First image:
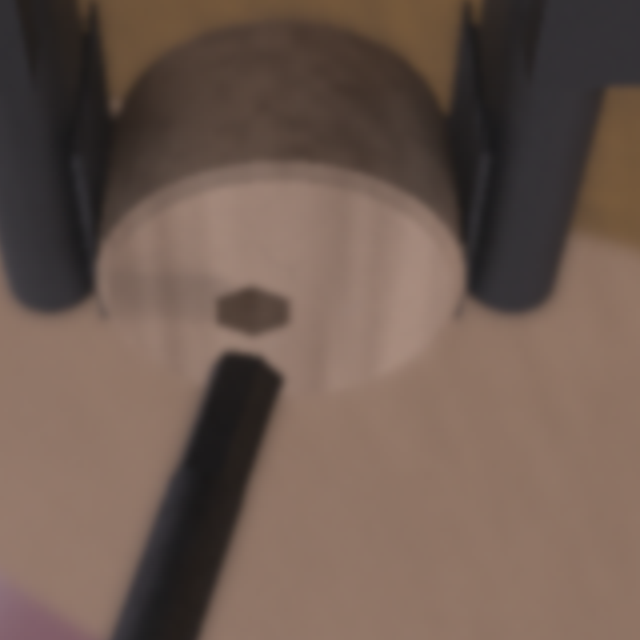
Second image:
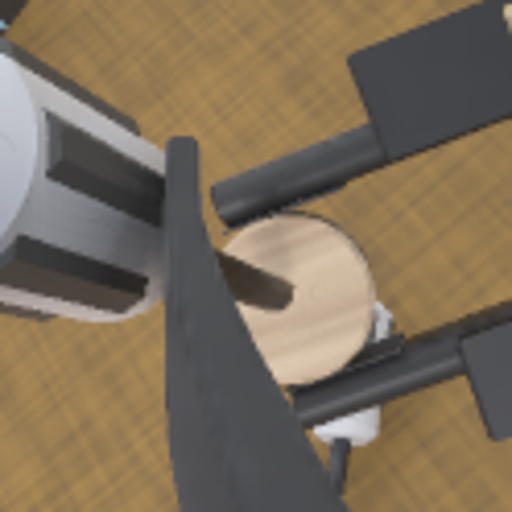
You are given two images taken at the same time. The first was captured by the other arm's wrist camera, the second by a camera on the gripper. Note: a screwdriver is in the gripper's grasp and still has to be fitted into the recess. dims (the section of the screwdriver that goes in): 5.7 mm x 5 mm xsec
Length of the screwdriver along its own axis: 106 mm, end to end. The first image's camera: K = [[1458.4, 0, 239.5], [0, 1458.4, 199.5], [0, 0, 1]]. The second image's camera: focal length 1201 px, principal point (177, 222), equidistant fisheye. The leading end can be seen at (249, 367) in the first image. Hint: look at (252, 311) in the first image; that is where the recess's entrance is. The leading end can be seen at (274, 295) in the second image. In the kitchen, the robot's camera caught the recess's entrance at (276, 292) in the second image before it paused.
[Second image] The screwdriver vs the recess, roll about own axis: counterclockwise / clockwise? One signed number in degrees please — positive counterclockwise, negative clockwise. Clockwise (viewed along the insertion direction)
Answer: -22
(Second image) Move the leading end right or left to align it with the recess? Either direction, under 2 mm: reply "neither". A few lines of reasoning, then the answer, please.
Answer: Leading end at (274, 295), recess at (276, 292)
Gap along the axis ≈ 5.4 mm
Pushed straight in, it lands at (277, 291)
Its miss has a component of 1.1 px right
Scale that way ≈ 6.18 px/mm
Offset = 1.1 / 6.18 = 0.2 mm
=> neither
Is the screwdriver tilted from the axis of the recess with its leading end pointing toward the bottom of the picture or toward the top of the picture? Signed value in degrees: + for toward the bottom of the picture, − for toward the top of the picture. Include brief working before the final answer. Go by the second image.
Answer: Leading end at (274, 295)
50 mm back along its center line: (161, 250)
If it were straight, that would be at (242, 349)
The difference has a component of 95.3 px toward the top of the picture
At about 8.5 px/mm, that's 95.3 / 8.5 = 11.2 mm
Its tail end leans asin(11.2 / 50) = 13° that way, so its leading end points toward the bottom of the picture
=> 13
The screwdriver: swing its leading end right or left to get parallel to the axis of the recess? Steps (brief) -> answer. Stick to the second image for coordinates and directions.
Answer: Leading end at (274, 295)
50 mm back along its center line: (161, 250)
If it were straight, that would be at (242, 349)
The difference has a component of 84.0 px left
At about 8.5 px/mm, that's 84.0 / 8.5 = 9.9 mm
Its tail end leans asin(9.9 / 50) = 11° that way, so its leading end points right
=> Left
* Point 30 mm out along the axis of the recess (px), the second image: (260, 319)
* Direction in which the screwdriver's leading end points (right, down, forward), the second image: [0.34, 0.16, 0.93]
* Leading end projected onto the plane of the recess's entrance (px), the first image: (250, 309)
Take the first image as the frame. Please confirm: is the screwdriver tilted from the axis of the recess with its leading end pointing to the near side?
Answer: Yes
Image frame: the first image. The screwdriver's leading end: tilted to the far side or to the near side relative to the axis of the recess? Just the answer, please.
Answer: Near side
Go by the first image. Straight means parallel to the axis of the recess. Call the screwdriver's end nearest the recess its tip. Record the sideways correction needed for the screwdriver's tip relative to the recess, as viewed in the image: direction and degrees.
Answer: Left, 16°
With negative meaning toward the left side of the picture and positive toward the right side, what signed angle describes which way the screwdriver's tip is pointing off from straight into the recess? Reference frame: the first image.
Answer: +16°
